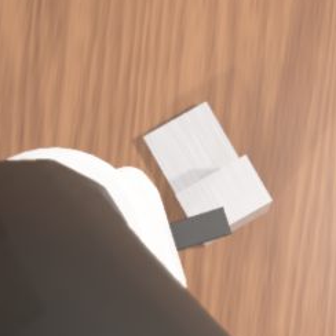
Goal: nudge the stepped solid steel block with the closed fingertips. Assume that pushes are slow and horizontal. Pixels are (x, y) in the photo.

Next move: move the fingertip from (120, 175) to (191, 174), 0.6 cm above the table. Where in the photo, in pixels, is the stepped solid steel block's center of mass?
(216, 190)

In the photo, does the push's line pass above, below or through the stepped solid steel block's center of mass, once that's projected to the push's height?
Above it

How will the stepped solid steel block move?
It slides, and turns clockwise by about 25° (seen from above).
